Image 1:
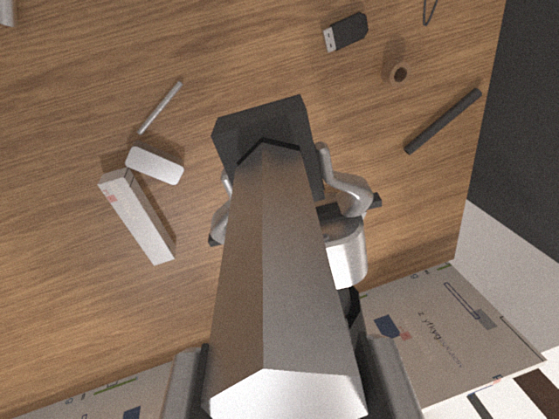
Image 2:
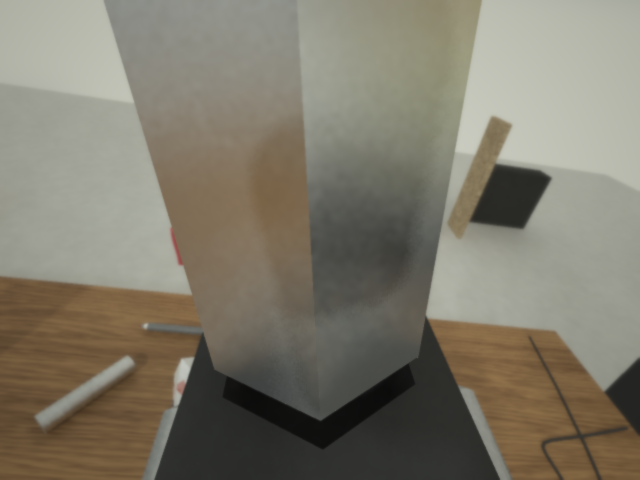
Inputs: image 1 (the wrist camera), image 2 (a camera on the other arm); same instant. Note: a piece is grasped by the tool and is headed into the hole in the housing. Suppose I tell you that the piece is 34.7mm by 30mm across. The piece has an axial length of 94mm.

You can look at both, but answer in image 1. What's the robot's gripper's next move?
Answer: It's lined up and straight, so slide it straight in.

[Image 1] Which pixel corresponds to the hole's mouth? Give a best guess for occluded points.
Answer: [272, 170]

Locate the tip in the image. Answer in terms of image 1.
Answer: [272, 176]

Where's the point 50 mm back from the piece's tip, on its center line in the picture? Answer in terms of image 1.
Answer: [278, 252]

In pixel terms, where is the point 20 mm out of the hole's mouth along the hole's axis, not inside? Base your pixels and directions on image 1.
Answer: [274, 192]

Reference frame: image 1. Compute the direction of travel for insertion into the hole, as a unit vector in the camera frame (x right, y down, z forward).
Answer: [-0.05, -0.59, 0.81]

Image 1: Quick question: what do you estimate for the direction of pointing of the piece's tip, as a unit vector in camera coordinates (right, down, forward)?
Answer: [-0.05, -0.58, 0.81]

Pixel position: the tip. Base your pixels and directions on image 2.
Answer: [315, 320]

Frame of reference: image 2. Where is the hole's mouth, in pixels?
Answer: [317, 346]

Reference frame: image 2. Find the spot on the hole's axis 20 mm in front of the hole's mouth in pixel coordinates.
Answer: [311, 253]

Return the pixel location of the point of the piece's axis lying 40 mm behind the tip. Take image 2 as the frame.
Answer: [299, 47]

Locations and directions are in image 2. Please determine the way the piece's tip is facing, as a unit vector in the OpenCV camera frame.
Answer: [0.03, 0.85, 0.52]

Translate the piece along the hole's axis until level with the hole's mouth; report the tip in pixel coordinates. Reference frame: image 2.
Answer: [316, 346]

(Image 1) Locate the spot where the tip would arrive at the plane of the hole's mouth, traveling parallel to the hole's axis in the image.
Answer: [272, 170]

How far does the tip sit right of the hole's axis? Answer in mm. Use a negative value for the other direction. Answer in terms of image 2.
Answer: 0
